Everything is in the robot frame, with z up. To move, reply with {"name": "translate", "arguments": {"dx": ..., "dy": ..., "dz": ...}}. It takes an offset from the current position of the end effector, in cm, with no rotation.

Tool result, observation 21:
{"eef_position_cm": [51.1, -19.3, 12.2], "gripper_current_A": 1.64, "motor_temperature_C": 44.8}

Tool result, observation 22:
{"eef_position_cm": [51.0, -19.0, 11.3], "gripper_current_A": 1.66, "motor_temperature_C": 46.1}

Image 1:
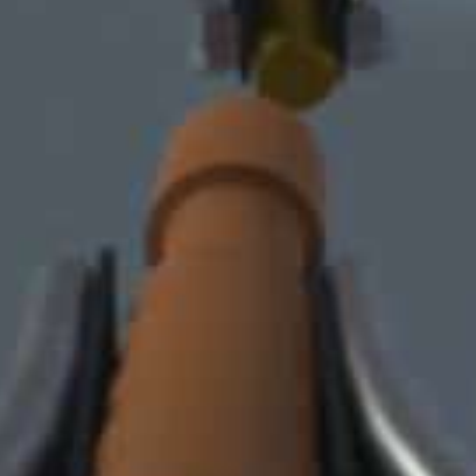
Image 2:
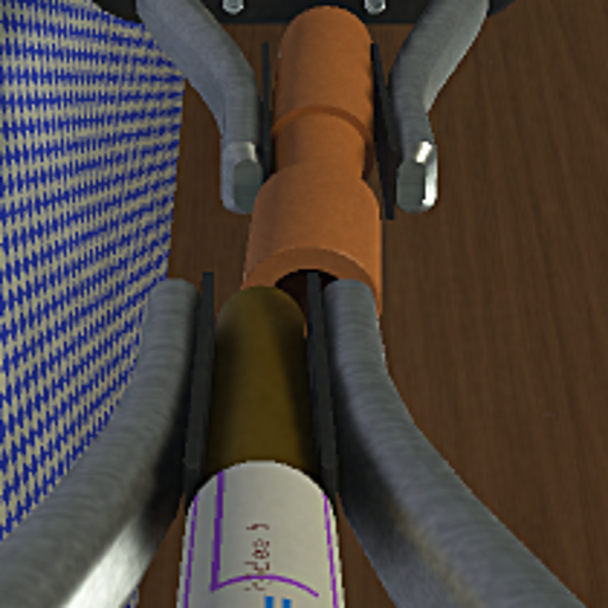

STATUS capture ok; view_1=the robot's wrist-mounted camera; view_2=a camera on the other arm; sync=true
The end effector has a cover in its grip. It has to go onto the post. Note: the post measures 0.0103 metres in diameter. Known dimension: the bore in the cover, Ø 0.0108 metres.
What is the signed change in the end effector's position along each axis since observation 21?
[-0.1, 0.3, -0.9]
